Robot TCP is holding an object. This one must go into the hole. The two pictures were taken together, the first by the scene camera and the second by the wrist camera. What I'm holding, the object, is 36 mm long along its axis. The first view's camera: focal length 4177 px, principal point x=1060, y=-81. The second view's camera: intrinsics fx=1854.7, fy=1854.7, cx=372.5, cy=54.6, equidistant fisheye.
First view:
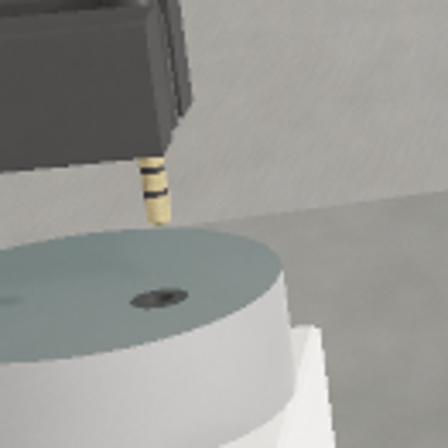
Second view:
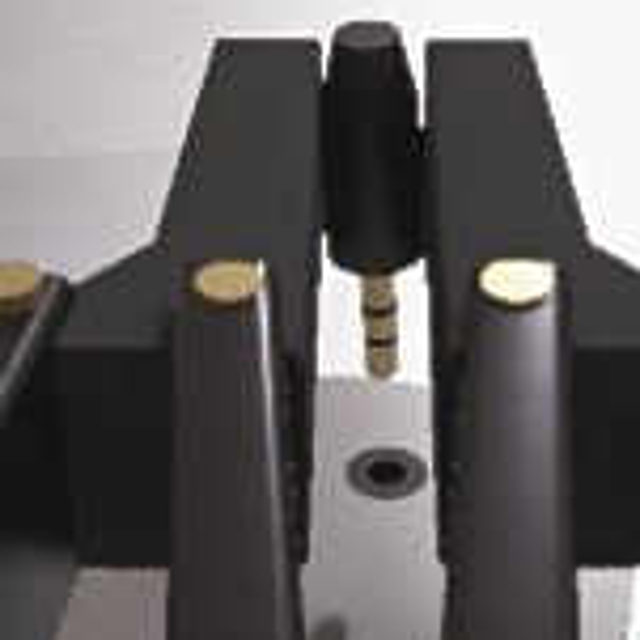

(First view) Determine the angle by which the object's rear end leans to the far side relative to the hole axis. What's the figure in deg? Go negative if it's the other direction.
2

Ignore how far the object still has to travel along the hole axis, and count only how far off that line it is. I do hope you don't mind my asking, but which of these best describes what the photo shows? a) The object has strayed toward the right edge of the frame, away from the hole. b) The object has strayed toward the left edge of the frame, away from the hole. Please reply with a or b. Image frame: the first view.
a
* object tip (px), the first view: x=160, y=223
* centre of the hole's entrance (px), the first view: x=159, y=298
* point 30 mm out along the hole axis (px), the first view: x=132, y=100
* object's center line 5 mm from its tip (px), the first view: x=155, y=189
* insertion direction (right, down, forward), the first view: [0.08, 0.97, 0.24]
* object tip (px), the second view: x=382, y=372
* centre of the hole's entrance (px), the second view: x=386, y=473
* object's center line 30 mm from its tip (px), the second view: x=369, y=96
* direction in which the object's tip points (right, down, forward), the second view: [0.04, 0.89, 0.45]
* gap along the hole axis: 11.2 mm
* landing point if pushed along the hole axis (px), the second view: x=381, y=464
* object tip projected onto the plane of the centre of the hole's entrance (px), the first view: x=170, y=296

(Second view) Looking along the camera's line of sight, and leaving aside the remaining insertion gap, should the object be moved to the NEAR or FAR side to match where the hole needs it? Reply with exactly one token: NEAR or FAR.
NEAR

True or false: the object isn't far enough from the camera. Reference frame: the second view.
False
